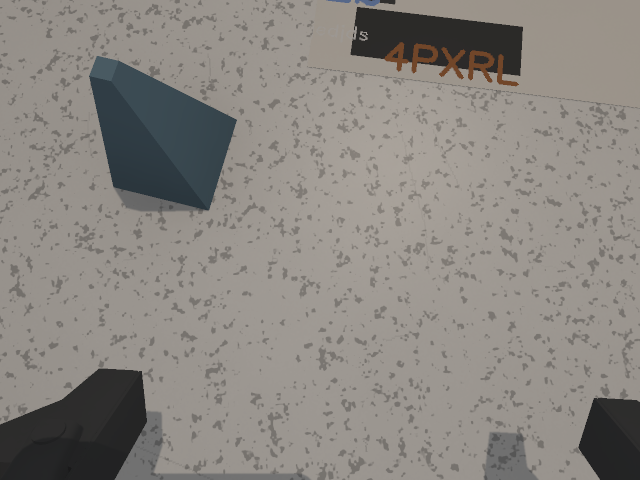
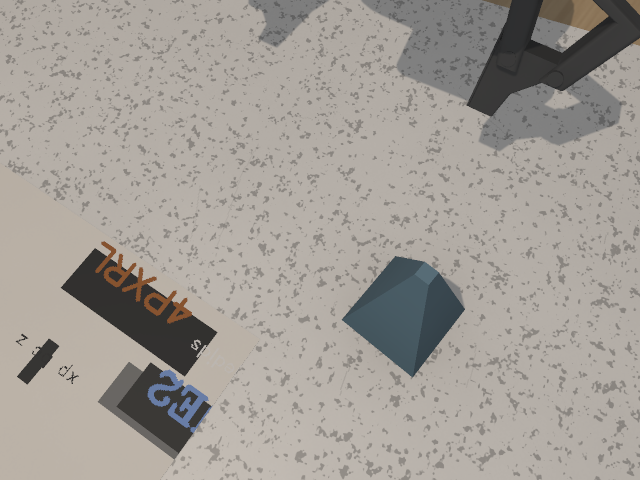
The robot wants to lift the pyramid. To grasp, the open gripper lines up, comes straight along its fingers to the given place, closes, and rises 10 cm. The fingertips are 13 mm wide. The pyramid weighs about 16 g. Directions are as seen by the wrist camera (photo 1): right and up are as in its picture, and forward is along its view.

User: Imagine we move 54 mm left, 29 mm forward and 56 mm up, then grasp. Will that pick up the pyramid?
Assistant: Yes.
